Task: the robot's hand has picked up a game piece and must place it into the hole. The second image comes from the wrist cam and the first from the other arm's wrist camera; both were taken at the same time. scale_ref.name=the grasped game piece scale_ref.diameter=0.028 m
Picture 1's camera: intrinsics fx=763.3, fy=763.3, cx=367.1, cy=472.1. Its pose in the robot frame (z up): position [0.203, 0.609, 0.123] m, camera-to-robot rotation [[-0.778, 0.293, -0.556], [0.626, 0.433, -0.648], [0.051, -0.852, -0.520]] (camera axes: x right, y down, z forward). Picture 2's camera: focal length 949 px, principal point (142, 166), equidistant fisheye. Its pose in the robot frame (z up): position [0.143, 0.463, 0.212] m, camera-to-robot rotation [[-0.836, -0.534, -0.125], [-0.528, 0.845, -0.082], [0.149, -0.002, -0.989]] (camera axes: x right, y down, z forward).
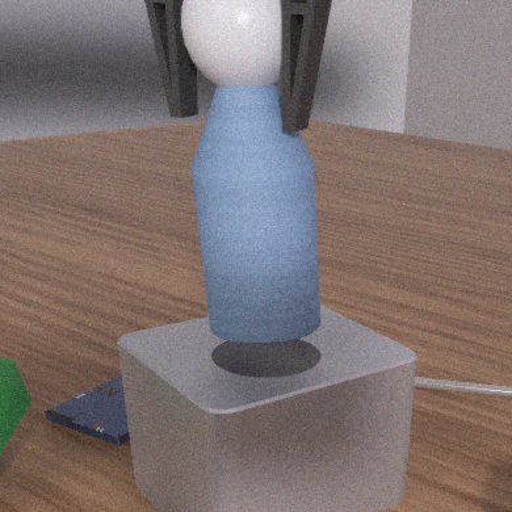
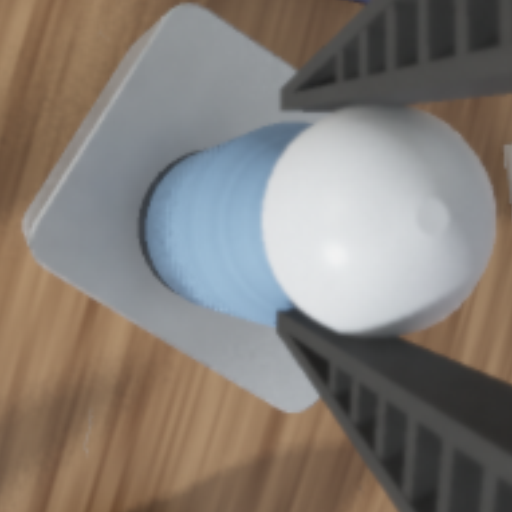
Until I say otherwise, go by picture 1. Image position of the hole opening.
(266, 354)
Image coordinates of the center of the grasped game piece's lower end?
(266, 326)
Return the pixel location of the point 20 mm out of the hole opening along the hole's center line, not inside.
(265, 278)
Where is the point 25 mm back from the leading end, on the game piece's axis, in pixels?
(257, 224)
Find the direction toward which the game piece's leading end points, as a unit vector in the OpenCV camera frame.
[0.01, 0.88, 0.48]
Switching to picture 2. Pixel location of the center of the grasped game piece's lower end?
(225, 229)
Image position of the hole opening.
(215, 226)
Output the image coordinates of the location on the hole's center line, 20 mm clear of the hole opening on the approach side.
(243, 234)
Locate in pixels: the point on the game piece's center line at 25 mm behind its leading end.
(268, 226)
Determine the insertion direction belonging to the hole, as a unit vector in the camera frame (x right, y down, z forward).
[-0.15, 0.00, 0.99]
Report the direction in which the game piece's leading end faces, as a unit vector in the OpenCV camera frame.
[-0.17, 0.08, 0.98]
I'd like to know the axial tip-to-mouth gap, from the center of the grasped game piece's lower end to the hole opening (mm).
7.8
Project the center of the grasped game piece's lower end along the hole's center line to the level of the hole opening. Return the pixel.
(214, 226)
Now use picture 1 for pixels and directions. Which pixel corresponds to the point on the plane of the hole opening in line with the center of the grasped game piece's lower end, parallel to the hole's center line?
(266, 354)
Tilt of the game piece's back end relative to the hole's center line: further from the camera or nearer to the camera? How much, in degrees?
3° further
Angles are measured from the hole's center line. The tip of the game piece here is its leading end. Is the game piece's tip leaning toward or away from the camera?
It's leaning toward the camera.
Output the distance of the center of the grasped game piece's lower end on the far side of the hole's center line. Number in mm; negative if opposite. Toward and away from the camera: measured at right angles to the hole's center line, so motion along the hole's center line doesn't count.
0.0
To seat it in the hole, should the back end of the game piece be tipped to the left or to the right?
right
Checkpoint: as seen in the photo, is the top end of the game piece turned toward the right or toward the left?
left
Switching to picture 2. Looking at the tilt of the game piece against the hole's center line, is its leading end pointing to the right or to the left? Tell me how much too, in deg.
1° left
